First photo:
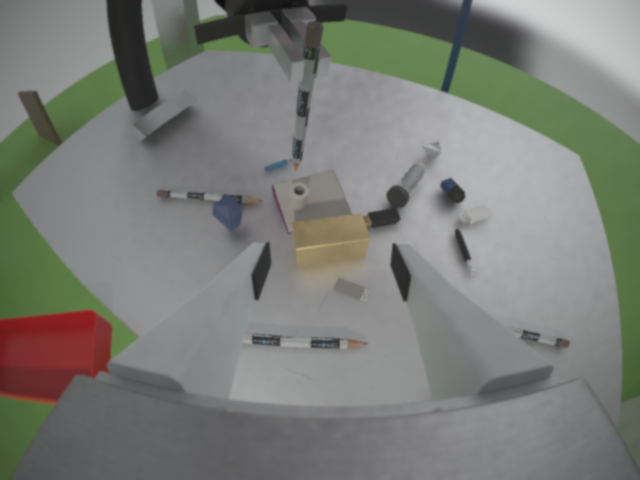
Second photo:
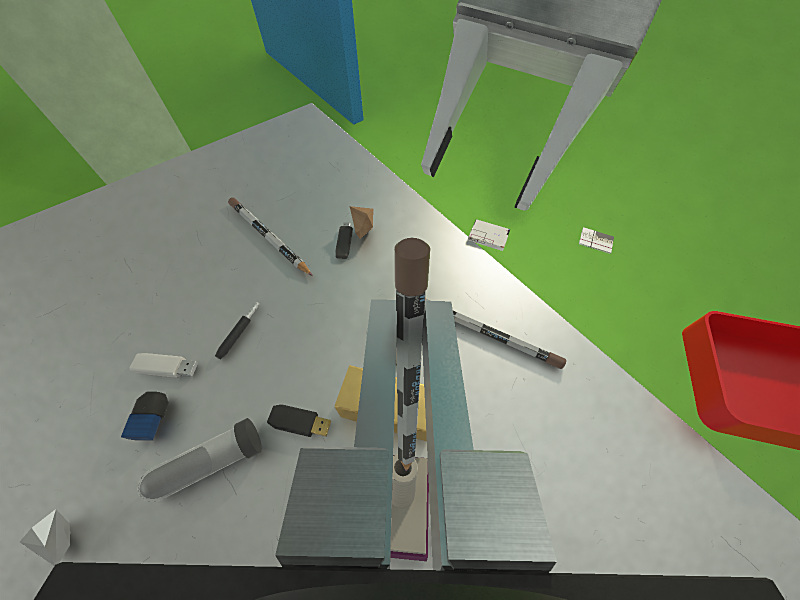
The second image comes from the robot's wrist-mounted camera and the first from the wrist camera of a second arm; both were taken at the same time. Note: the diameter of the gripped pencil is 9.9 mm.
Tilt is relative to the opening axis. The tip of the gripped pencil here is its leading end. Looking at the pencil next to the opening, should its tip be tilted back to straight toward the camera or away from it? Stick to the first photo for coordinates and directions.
Its tip should be tilted back away from the camera.
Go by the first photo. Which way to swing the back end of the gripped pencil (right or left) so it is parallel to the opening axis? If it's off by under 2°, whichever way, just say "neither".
neither
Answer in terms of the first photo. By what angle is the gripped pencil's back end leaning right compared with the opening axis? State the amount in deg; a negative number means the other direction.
-1
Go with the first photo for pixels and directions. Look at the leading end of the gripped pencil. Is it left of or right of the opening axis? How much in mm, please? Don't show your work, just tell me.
7 mm left
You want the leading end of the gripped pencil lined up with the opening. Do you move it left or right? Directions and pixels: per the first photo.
right
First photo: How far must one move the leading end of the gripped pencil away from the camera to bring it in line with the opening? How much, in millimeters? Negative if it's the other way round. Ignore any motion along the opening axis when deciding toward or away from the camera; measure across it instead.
-9
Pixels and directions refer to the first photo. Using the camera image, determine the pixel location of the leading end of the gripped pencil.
(295, 171)
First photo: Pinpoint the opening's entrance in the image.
(299, 190)
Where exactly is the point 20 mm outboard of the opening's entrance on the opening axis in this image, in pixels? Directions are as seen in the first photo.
(301, 180)
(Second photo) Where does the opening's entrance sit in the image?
(403, 467)
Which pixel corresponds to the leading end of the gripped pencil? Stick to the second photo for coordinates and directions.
(406, 470)
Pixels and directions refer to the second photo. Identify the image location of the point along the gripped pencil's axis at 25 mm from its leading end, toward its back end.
(406, 450)
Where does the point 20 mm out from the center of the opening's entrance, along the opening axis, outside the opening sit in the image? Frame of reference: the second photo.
(403, 450)
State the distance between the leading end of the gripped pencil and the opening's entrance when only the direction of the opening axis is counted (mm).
20
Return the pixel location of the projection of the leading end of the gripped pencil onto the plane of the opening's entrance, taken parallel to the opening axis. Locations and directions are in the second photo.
(405, 486)
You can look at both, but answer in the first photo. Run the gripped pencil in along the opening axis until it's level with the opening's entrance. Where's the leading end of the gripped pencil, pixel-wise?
(293, 181)
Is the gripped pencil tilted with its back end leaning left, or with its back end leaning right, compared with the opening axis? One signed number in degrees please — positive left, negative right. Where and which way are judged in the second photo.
1
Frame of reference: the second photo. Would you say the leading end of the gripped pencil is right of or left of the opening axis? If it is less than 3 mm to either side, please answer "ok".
ok
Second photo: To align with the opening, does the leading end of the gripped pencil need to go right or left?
left
